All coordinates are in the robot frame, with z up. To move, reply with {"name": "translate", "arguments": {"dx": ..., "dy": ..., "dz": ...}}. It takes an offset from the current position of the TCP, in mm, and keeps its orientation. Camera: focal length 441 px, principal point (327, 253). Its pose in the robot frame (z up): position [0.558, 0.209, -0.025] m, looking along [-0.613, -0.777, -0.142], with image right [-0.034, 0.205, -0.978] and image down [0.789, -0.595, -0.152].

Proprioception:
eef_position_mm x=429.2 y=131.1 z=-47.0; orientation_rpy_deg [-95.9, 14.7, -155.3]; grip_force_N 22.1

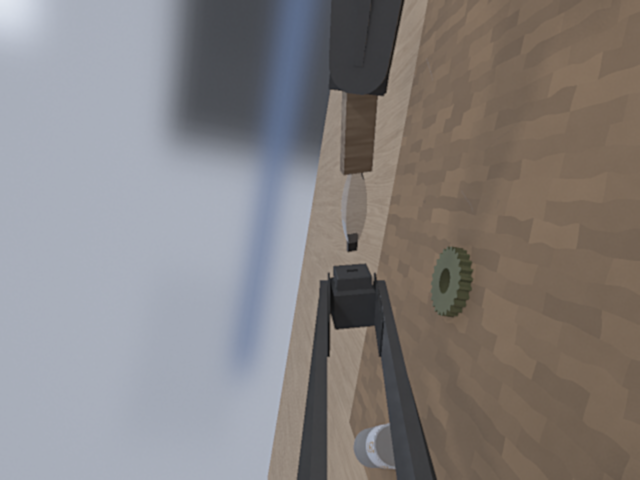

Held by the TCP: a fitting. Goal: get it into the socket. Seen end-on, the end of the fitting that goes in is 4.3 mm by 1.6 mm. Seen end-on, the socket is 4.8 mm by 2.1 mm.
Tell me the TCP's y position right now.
131.1 mm

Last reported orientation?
[-95.9, 14.7, -155.3]

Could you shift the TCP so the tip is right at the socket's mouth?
{"name": "translate", "arguments": {"dx": 5.1, "dy": -6.6, "dz": -1.9}}

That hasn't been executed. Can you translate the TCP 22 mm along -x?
{"name": "translate", "arguments": {"dx": -22.0, "dy": 0.0, "dz": 0.0}}
